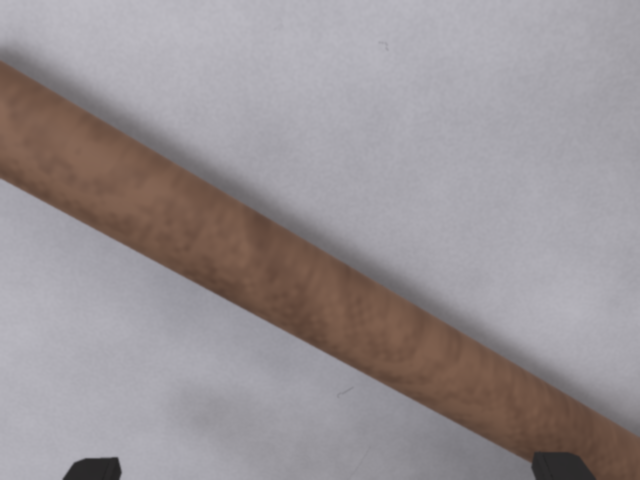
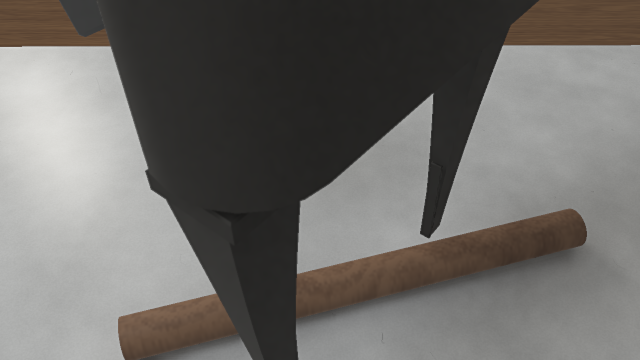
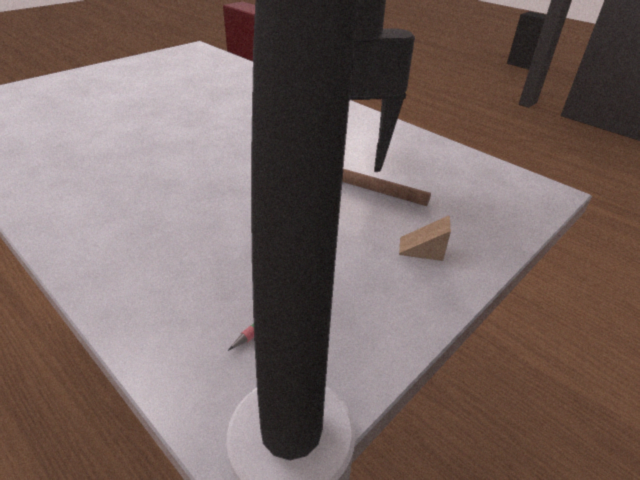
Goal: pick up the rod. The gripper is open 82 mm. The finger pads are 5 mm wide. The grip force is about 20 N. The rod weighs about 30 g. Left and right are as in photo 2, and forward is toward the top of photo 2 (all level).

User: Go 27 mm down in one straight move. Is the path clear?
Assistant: No
